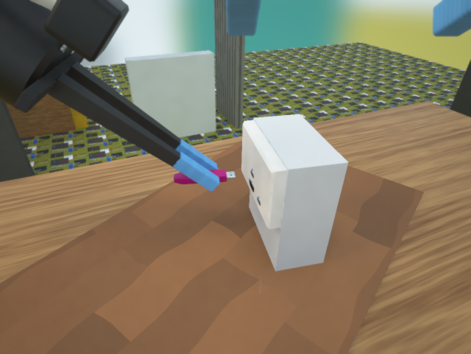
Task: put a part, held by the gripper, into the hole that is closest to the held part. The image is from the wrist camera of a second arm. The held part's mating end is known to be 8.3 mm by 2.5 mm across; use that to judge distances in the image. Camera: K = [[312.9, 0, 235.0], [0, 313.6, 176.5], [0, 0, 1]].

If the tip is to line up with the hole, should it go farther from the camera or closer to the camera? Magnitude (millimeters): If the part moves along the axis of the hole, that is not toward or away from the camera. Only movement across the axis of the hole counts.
Hard to tell from this view: somewhere between 4.0 mm closer and 10.0 mm farther. I'd look again from closer, or from another side.
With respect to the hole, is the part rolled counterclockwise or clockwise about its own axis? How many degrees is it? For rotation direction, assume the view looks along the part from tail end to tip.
Hard to tell from this view: probably between 14.0° clockwise and 32.0° counterclockwise. I'd look again from closer, or from another side.
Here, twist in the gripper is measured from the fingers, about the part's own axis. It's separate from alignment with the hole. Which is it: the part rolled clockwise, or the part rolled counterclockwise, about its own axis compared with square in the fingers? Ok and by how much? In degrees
Can't tell exactly from this view: somewhere between 13.0° clockwise and 33.0° counterclockwise. I'd look again from closer, or from another side.
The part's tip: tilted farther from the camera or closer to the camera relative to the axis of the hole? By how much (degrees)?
4.5° closer
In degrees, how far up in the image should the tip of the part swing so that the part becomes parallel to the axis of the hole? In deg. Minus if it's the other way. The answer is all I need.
3.2
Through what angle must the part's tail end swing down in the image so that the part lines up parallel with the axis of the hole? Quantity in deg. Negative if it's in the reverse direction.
3.2
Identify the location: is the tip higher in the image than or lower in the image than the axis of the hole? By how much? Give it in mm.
1.1 mm higher
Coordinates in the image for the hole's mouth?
(252, 174)
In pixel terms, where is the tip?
(234, 174)
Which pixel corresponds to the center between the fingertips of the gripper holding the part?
(214, 177)
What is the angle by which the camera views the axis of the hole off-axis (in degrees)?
75.8
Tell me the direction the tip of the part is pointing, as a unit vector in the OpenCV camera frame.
[0.99, -0.06, 0.12]
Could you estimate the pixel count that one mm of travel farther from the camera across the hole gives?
0.3
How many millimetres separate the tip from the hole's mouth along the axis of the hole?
14.3 mm
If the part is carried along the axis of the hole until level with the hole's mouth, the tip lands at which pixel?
(251, 172)
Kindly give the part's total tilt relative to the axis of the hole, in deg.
5.5
